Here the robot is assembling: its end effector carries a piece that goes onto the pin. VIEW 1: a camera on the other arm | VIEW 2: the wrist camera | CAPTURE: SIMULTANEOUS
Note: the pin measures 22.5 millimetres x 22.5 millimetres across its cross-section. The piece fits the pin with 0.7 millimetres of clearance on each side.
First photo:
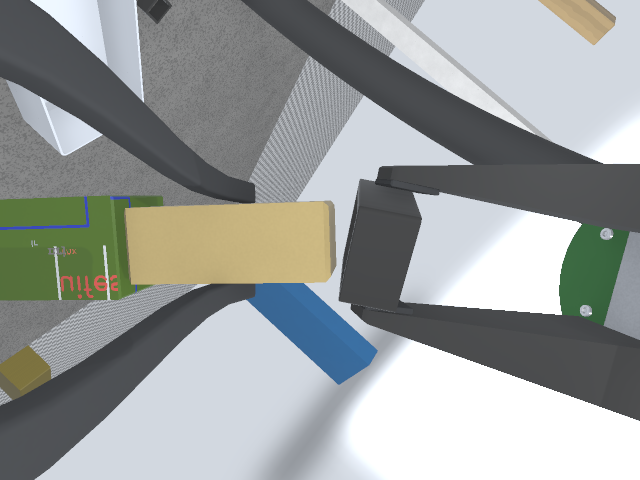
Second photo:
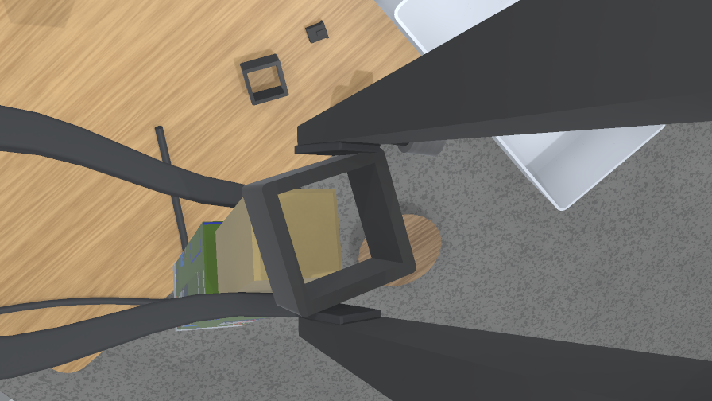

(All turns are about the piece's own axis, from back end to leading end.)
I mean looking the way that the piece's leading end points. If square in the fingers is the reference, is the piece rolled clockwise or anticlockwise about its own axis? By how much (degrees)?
Anticlockwise, 17 deg
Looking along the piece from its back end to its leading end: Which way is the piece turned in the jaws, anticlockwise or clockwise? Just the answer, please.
Anticlockwise
